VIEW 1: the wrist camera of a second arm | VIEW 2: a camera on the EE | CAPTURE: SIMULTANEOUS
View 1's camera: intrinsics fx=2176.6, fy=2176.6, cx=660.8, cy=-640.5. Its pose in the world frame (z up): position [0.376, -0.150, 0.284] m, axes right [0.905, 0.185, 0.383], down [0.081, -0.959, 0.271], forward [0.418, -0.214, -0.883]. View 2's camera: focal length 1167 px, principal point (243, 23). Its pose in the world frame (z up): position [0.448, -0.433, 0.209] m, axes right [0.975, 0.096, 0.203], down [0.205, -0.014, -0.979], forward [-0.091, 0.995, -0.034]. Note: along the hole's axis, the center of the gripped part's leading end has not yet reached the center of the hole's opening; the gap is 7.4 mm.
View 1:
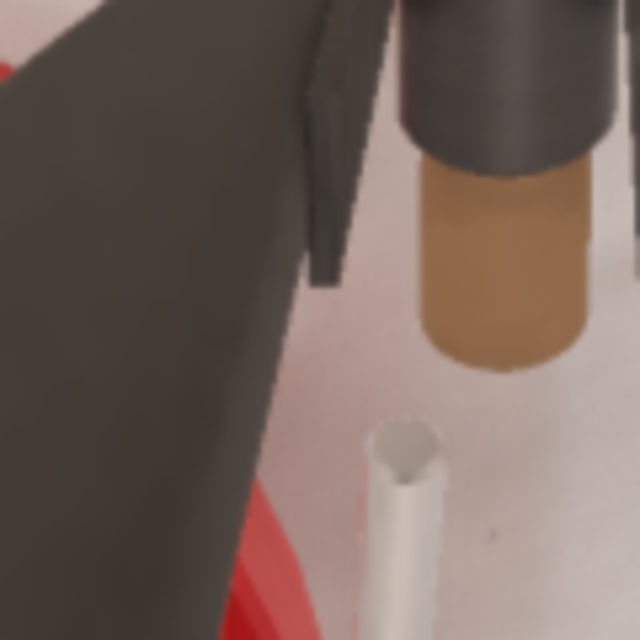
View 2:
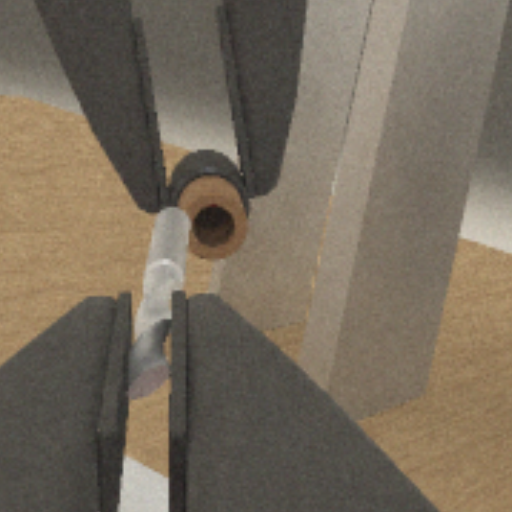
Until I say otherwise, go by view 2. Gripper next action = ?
Tilt the gripped part's tail end 3 deg right and 5 deg up in the image, pivoting on its leading end. Move the gripped part 7 mm right and 2 mm down in the image. Then push it straight in.
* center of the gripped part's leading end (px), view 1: (406, 444)
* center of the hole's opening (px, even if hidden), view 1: (504, 316)
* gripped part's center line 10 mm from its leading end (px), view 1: (397, 557)
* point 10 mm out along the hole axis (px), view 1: (502, 440)
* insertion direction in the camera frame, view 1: [0.03, -0.96, -0.27]
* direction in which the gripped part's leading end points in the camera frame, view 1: [0.10, -0.93, -0.34]
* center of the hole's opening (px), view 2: (213, 226)
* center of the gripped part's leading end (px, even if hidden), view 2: (172, 223)
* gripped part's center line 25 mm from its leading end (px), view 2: (164, 278)
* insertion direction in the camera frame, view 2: [-0.07, -0.04, 1.00]
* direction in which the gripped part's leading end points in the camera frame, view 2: [-0.01, -0.13, 0.99]
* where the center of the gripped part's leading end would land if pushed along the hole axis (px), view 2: (172, 213)
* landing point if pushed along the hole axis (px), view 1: (406, 350)
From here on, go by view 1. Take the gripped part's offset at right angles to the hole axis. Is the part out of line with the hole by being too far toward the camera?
Yes
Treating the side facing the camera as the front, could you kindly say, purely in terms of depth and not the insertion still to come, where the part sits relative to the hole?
In front of it
